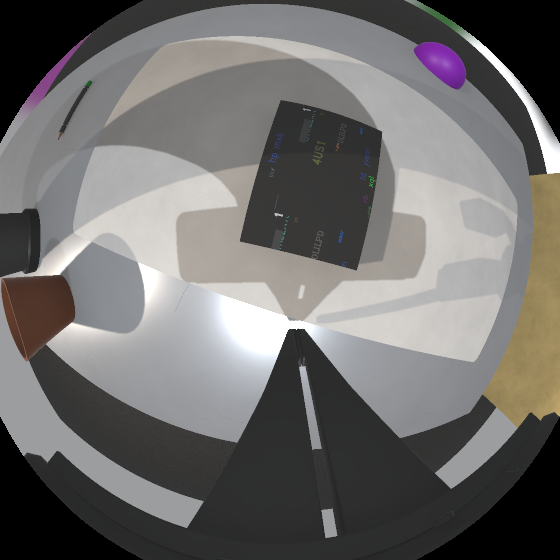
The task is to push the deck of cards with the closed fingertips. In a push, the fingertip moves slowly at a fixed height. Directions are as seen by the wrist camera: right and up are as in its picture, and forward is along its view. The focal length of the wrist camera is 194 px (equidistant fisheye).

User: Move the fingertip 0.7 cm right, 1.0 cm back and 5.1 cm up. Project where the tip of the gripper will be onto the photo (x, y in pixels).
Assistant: [311, 239]

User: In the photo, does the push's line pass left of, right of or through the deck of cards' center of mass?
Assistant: Through it

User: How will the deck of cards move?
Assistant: It slides along with almost no turn.

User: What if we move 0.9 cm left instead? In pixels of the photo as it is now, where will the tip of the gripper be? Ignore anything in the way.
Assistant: [280, 332]

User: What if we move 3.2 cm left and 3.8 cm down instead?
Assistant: [243, 387]
